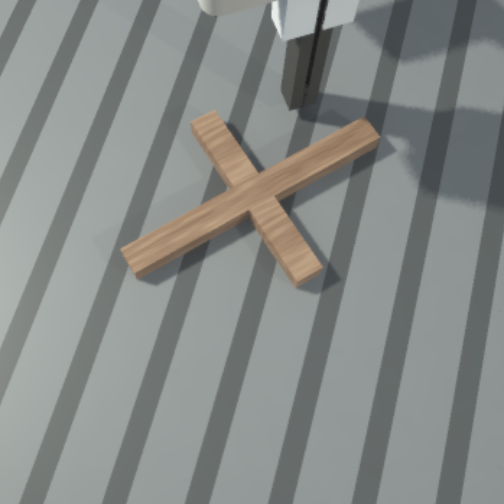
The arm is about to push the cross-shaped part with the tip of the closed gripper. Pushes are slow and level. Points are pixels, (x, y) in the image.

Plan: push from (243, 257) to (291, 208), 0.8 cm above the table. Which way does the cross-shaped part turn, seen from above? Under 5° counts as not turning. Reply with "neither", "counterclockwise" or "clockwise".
counterclockwise
